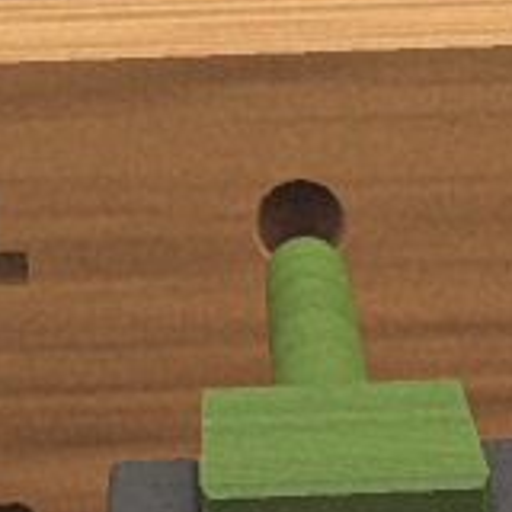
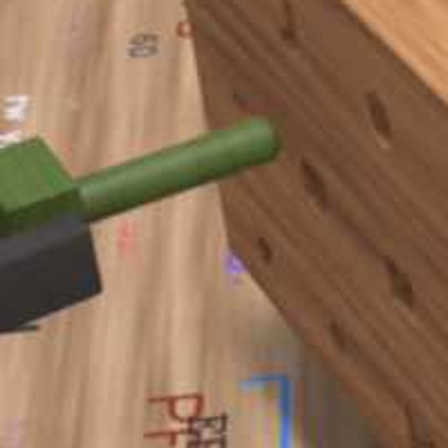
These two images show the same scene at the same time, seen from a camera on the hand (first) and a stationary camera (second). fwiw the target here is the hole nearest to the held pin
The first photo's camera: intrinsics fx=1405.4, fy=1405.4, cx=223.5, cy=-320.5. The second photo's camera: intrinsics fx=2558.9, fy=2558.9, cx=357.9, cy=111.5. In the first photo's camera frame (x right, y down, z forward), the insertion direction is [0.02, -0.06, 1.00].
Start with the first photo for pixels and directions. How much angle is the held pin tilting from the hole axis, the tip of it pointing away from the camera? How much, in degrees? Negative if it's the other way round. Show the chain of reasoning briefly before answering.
Tip at [305, 272]
30 mm back along its center line: [332, 486]
If it were straight, that would be at [324, 500]
The difference has a component of 13.6 px nearer to the camera
At about 15.26 px/mm, that's 13.6 / 15.26 = 0.9 mm
Its rear end leans asin(0.9 / 30) = 2° that way, so its tip points further from the camera
Final answer: 2
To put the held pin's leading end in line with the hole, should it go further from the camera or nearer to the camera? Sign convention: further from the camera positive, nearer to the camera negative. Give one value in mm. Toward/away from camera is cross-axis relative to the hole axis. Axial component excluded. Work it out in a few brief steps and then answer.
The first photo: tip at [305, 272], hole at [300, 224]
The second photo: tip at [273, 136], hole at [377, 119]
Let g be the gap along the axis, d the offset away from the first photo's camera, and s the offset to the right in the first photo
s ≈ 0.0 mm
In the first photo it looks 3.8 mm out along the axis: 0.42 g + 0.91 d = 3.8
In the second photo it looks 15.2 mm out along the axis: 0.95 g + 0.17 d - 0.26 s = 15.2
Solving: g = 16.6 mm, d = -3.5 mm
Final answer: 3.5
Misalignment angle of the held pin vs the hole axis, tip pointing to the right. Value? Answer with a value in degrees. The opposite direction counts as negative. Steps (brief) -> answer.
Tip at [305, 272]
30 mm back along its center line: [332, 486]
If it were straight, that would be at [324, 500]
The difference has a component of 9.6 px to the right
At about 15.83 px/mm, that's 9.6 / 15.83 = 0.6 mm
Its rear end leans asin(0.6 / 30) = 1° that way, so its tip points to the left
Final answer: -1
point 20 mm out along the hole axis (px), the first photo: [309, 333]
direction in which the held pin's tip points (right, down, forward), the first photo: [0.00, -0.03, 1.00]
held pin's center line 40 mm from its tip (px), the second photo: [15, 224]
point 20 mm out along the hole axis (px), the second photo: [254, 163]
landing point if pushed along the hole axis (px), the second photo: [374, 99]
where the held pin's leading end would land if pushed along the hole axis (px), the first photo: [298, 190]
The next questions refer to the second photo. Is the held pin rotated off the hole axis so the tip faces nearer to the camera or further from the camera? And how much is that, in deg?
further, 2 deg
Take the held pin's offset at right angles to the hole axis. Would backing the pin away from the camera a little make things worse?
No
